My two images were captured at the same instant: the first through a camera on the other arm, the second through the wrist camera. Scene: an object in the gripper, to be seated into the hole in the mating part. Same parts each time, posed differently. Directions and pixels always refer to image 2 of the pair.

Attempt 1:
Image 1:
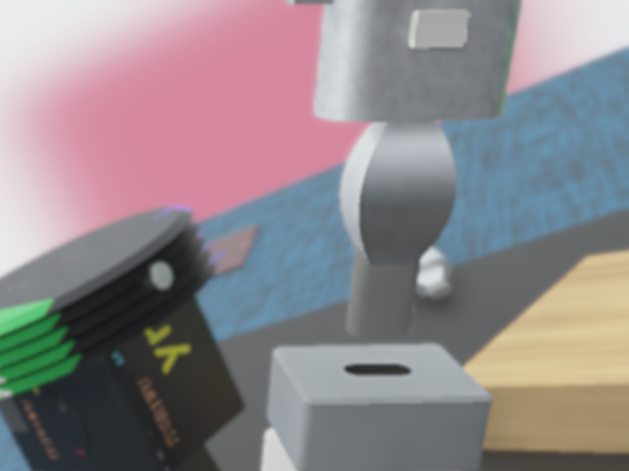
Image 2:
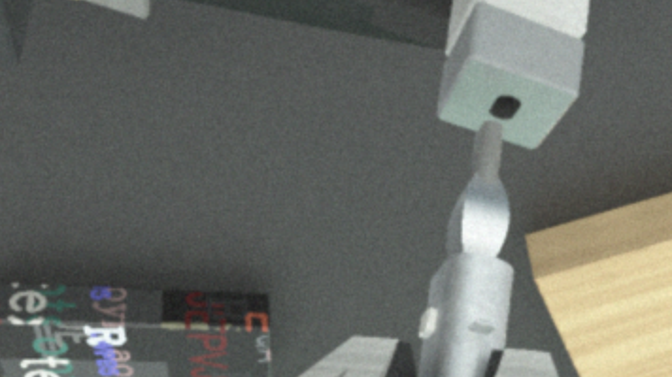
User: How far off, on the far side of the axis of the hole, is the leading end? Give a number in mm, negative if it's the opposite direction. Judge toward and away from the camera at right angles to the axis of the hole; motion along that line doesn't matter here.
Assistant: -1
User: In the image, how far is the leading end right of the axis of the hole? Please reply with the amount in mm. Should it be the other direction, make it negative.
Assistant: -1
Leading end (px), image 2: (489, 131)
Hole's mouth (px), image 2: (505, 107)
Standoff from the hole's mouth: 4 mm

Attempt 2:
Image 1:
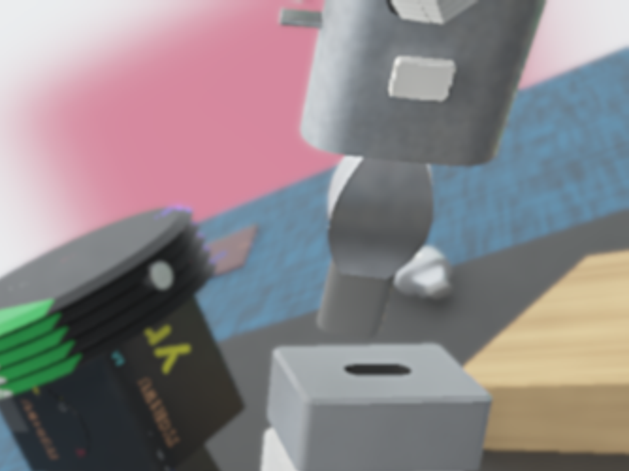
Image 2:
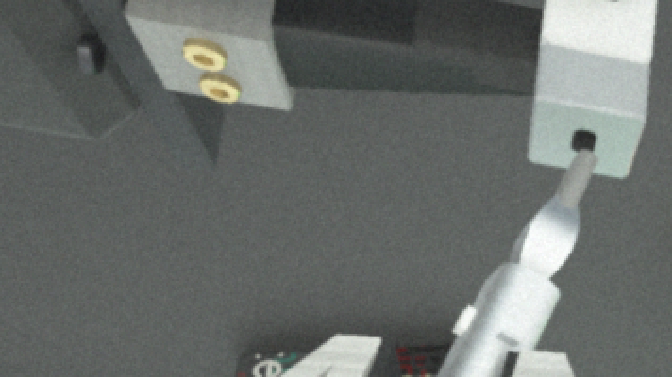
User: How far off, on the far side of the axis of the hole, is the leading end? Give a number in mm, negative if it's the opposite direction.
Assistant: -3
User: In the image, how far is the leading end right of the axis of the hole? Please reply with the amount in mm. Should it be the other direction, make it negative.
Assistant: 0
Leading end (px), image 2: (585, 160)
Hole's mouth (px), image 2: (583, 141)
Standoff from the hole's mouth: 4 mm

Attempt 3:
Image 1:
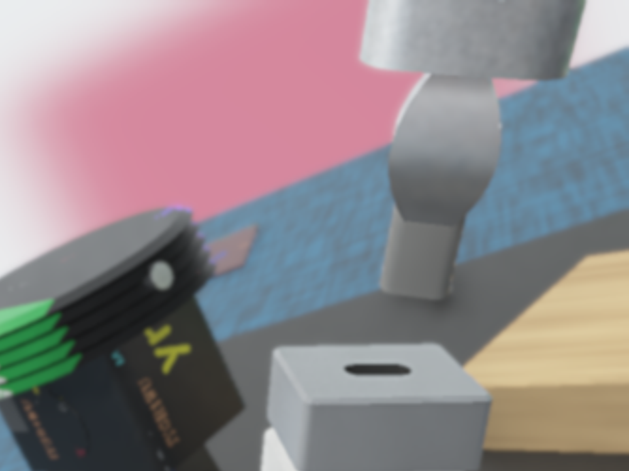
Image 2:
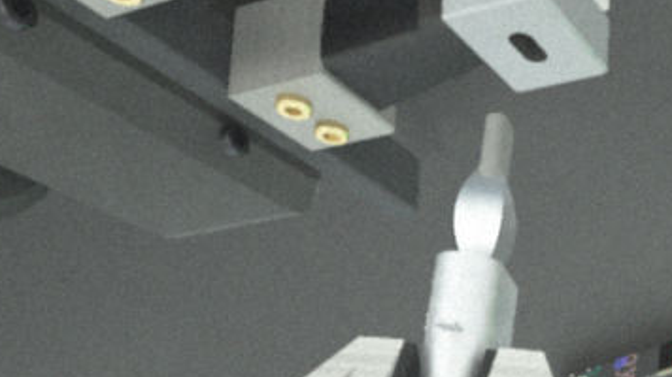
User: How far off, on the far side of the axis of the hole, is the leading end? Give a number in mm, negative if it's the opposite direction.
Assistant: +3
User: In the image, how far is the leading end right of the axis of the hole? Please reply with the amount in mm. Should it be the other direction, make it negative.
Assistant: -3
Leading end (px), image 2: (500, 123)
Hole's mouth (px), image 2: (528, 47)
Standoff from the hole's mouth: 9 mm

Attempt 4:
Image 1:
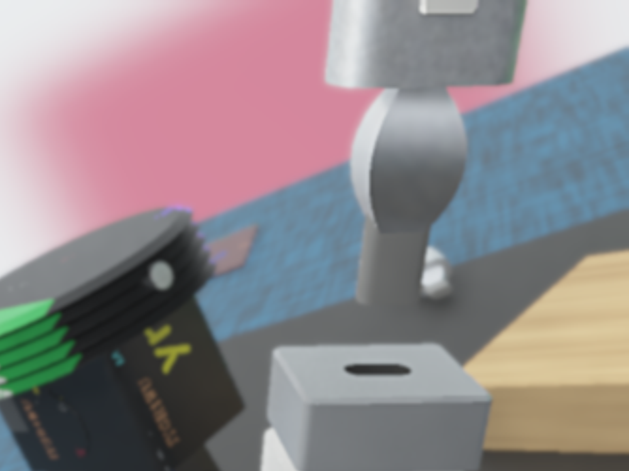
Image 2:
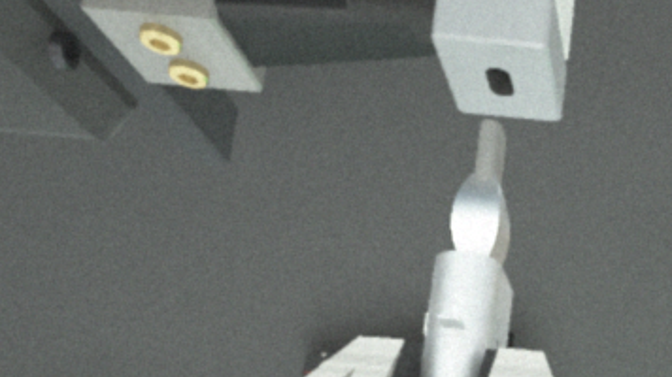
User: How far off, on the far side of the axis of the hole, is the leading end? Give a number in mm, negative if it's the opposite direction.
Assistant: 0
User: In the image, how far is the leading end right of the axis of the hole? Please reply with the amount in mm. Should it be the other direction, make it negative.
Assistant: 0
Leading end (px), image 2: (493, 131)
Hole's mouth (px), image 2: (500, 82)
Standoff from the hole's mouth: 6 mm

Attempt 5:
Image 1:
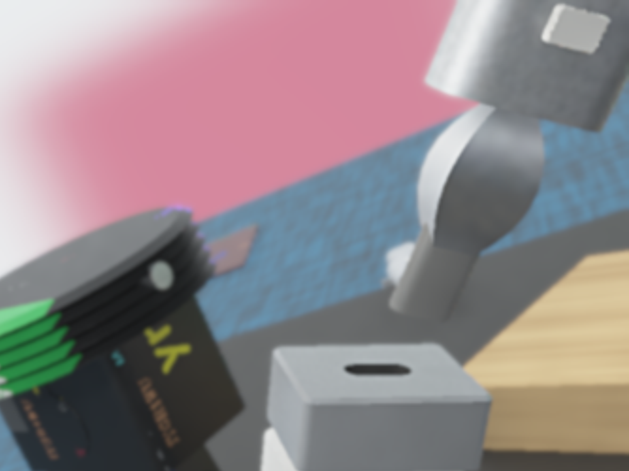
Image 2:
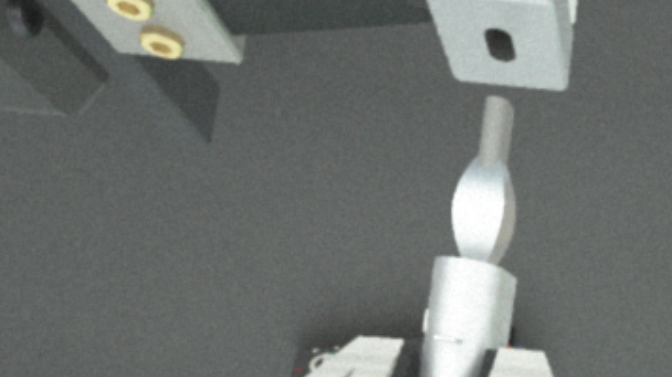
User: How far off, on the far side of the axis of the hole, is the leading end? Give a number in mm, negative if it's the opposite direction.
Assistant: +3
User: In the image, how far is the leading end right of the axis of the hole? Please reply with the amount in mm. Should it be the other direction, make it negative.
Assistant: +1
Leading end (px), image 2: (500, 103)
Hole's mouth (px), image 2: (500, 45)
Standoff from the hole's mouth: 5 mm
